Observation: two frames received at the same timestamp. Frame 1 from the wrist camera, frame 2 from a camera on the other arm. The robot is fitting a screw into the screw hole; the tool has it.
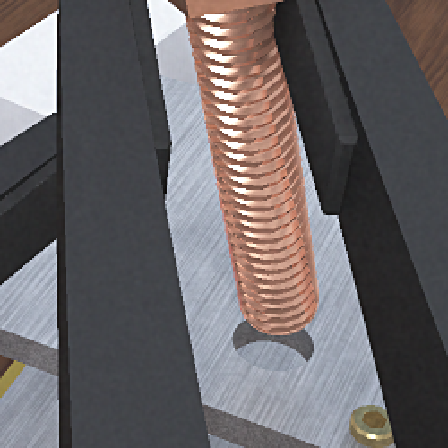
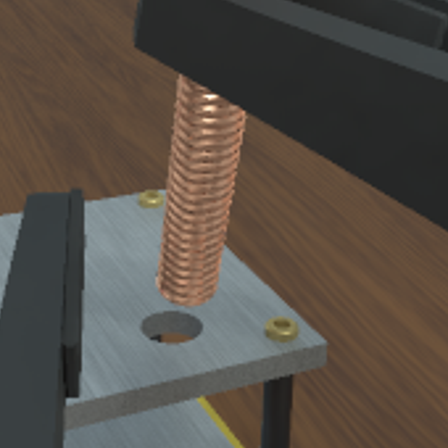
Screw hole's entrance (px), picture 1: (272, 342)
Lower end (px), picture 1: (279, 302)
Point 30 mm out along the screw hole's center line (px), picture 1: (293, 145)
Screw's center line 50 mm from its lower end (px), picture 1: (234, 22)
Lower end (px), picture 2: (186, 285)
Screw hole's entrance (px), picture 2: (171, 326)
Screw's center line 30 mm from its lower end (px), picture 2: (206, 142)
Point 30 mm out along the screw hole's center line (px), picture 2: (174, 157)
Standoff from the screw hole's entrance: 9 mm
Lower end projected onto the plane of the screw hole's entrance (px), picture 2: (185, 334)
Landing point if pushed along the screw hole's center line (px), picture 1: (273, 359)

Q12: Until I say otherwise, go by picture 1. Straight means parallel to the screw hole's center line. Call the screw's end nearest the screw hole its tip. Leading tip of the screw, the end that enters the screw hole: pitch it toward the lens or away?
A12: Toward the lens

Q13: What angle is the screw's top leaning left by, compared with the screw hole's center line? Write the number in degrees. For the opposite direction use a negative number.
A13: 8.7

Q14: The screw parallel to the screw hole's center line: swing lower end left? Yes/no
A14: Yes

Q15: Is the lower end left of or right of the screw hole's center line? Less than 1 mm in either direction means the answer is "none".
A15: none

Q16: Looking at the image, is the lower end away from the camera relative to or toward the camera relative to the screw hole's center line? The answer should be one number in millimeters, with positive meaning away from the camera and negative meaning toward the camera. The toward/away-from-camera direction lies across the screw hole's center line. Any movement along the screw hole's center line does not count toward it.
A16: -3

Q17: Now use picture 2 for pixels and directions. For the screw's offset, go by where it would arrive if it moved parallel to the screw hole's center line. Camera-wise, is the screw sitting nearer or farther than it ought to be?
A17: nearer

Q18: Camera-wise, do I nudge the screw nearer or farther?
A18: farther
